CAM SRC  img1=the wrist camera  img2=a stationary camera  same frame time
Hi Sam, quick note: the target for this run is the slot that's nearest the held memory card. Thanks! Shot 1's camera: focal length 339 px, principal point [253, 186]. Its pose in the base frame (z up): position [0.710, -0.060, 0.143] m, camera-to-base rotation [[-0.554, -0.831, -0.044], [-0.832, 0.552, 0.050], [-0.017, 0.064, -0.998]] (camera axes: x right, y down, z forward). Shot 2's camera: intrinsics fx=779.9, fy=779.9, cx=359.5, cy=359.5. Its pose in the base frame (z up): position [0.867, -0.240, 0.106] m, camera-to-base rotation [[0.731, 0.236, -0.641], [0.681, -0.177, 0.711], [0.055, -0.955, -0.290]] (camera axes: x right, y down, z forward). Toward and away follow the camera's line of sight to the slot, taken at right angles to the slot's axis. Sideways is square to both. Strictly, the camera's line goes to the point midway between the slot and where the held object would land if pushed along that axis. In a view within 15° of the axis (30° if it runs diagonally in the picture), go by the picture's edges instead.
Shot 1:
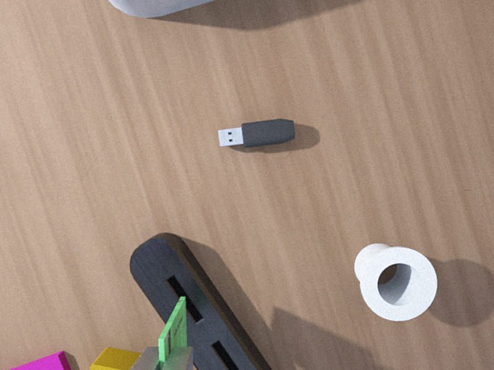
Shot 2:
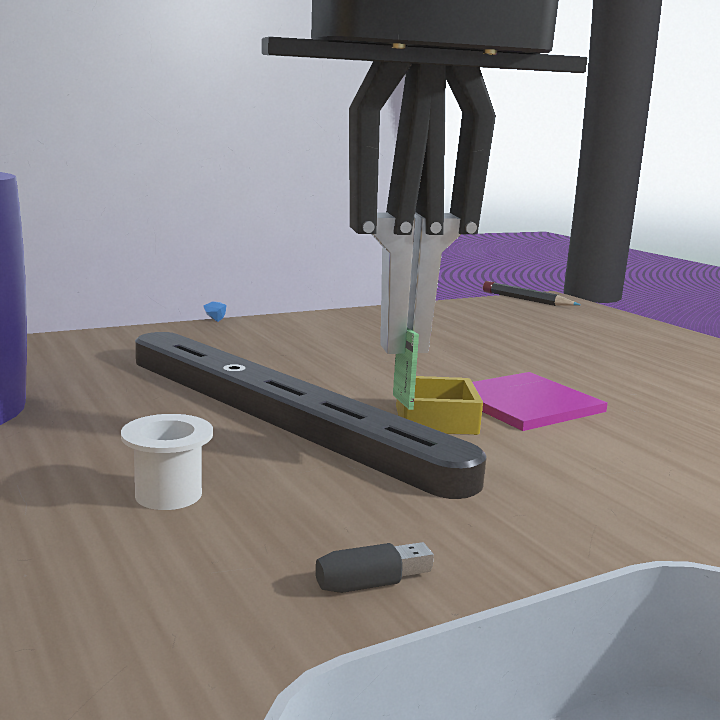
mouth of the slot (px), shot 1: [184, 299]
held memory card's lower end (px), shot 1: [184, 321]
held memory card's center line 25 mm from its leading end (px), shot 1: [168, 356]
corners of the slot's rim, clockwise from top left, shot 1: [166, 280], [173, 276], [203, 318], [196, 323]
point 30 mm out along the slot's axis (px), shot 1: [168, 329]
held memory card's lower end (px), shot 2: [402, 402]
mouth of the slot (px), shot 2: [408, 435]
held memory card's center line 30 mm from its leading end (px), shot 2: [407, 333]
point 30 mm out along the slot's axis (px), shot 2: [414, 369]
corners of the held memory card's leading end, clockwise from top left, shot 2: [392, 395], [397, 395], [413, 409], [408, 409]
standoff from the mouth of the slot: 13.6 mm
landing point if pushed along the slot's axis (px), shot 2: [400, 431]
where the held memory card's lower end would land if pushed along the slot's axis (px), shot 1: [190, 308]
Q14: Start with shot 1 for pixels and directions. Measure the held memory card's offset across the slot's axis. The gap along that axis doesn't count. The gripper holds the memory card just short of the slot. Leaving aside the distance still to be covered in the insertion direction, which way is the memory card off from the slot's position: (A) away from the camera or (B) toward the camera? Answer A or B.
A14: A
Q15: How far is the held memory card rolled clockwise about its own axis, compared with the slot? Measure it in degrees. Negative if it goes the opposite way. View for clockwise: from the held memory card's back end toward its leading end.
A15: 34
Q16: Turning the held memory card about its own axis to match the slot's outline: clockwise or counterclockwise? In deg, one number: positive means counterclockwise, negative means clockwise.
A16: 34
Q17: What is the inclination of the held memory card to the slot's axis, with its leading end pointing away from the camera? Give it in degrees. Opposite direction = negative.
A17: -6
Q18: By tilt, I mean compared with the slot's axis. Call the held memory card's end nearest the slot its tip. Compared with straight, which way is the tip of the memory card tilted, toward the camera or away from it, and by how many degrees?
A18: Toward the camera, 6°
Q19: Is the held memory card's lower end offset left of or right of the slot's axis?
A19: right
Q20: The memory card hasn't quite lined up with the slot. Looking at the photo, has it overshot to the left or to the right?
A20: It has overshot to the right.
